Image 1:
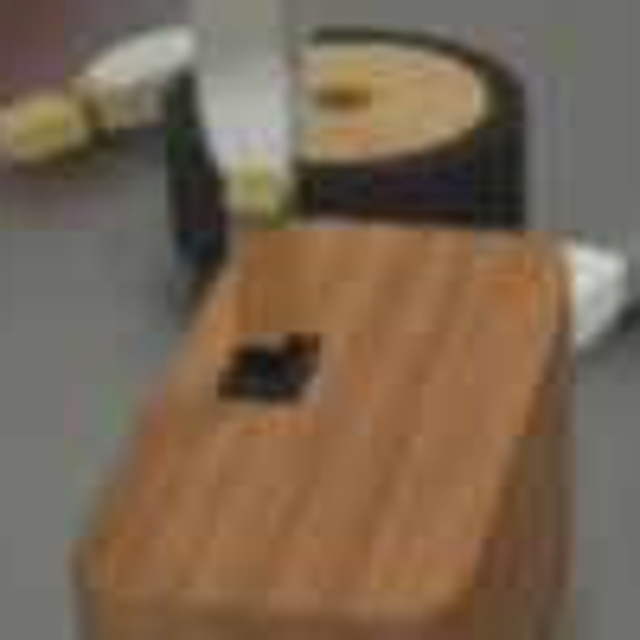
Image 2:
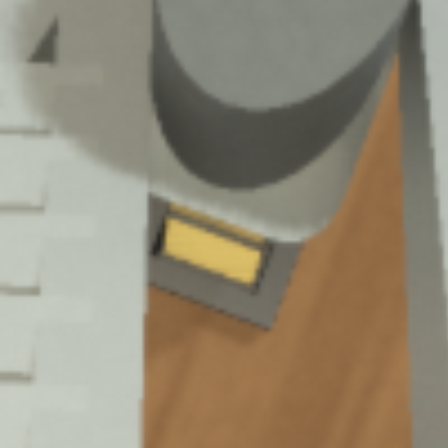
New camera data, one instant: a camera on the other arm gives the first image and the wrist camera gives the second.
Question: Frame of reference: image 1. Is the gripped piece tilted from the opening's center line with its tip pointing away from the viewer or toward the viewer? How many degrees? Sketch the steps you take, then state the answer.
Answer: If it were straight, the gripped piece would be seen about 63° from end-on
It's seen about 68° from end-on
Its top leans 68 - 63 = 5° away from the viewer, so its tip points toward the viewer
=> toward, 5°
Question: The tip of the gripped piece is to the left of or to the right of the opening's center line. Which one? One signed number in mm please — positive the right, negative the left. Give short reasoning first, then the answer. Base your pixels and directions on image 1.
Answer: Tip at [269, 331], opening at [270, 357]
Gap along the axis ≈ 3.0 mm
Pushed straight in, it lands at [271, 359]
Its miss has a component of 0.6 px to the right
Scale that way ≈ 10.29 px/mm
Offset = 0.6 / 10.29 = 0.1 mm
=> 0.1
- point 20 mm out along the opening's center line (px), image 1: [256, 164]
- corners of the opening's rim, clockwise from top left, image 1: [253, 334], [307, 338], [287, 381], [232, 377]
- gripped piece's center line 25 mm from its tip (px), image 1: [254, 75]
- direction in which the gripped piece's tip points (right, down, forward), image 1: [0.00, 0.84, 0.54]
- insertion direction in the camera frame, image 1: [0.00, 0.79, 0.62]
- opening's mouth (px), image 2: [235, 188]
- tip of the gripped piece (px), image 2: [236, 193]
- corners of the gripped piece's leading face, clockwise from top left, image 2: [222, 101], [308, 133], [250, 286], [164, 253]
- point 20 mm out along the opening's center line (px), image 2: [242, 155]
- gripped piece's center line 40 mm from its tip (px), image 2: [278, 10]
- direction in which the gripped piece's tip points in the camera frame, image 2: [0.06, 0.18, 0.98]
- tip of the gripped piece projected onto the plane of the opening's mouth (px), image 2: [235, 197]
